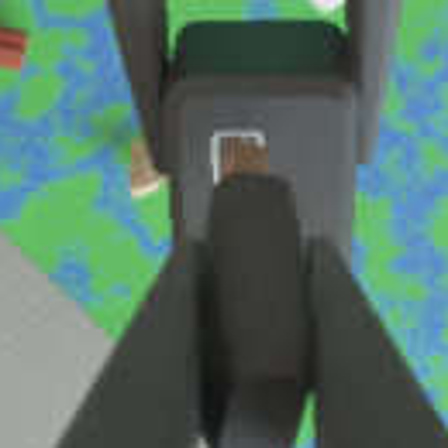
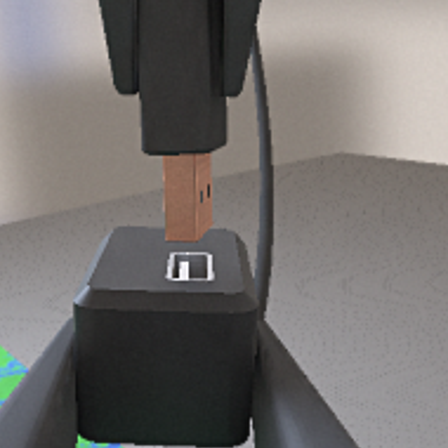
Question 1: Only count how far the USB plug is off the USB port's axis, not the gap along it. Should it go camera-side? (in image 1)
No.
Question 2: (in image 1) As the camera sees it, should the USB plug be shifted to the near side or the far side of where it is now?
the far side
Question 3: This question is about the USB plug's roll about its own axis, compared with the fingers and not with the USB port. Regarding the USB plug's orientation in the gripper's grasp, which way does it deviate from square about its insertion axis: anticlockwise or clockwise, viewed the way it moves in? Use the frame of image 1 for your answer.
Clockwise
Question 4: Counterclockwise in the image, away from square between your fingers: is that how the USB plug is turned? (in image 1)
No
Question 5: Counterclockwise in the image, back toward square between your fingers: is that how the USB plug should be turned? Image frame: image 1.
Yes
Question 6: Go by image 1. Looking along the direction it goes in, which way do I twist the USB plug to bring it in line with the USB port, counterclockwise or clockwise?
Twist it 11° counterclockwise.
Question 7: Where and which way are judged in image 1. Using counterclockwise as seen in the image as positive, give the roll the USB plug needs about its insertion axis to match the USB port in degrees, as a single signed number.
11
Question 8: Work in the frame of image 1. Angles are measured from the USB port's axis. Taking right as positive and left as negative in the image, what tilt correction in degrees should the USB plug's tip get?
3°
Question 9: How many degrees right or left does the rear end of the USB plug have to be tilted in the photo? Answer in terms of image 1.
3° left.
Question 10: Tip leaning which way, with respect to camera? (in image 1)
Toward the camera.
